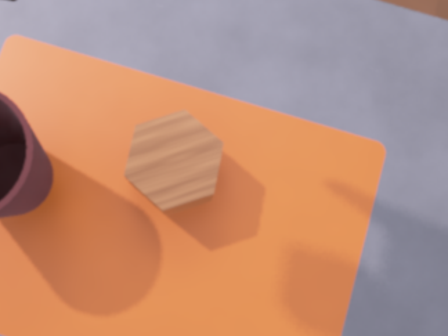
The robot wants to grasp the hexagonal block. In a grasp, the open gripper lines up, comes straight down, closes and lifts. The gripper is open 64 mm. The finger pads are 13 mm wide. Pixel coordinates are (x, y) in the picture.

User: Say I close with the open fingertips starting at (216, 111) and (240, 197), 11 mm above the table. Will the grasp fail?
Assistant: Yes
